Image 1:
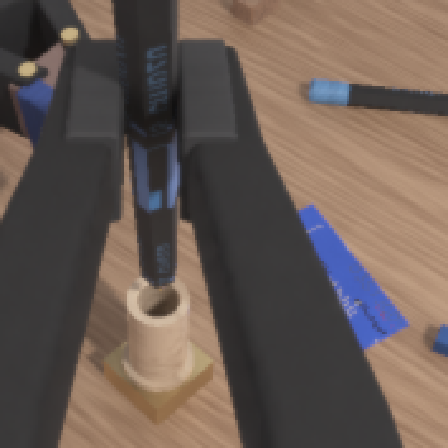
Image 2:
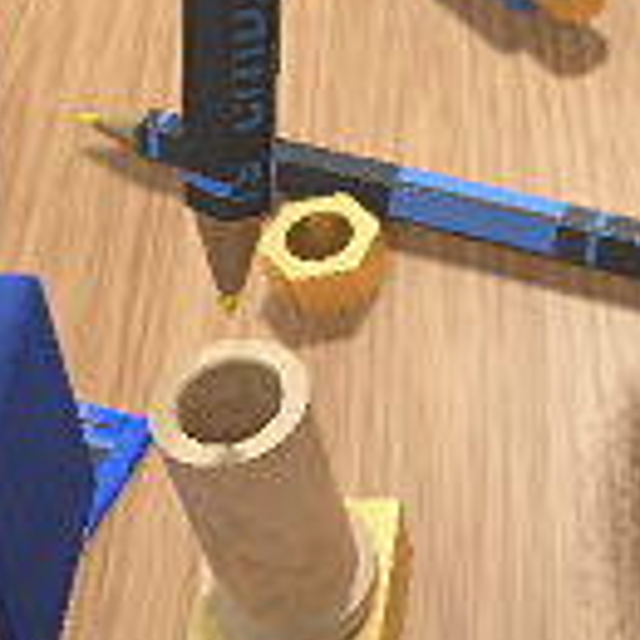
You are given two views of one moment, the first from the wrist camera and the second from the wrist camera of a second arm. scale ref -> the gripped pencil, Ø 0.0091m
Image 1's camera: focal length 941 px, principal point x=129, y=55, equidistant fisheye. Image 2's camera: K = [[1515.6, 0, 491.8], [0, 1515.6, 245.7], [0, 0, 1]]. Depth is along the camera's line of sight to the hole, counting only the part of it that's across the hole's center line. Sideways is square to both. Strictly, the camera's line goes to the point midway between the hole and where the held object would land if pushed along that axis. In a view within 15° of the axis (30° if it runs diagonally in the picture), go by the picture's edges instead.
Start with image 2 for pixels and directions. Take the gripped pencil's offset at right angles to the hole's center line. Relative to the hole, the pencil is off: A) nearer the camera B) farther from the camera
B
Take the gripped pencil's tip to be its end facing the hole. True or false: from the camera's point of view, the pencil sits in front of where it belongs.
False
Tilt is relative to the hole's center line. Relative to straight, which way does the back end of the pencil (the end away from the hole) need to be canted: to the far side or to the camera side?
Camera side
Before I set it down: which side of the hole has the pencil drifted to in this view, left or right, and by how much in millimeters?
Right, 2.9 millimeters
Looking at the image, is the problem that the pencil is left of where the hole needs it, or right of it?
It's right of it.
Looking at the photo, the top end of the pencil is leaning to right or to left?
right
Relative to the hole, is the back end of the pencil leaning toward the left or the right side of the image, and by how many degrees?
Toward the right side, 15 degrees
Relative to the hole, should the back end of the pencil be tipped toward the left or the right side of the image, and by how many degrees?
Toward the left side, 15 degrees
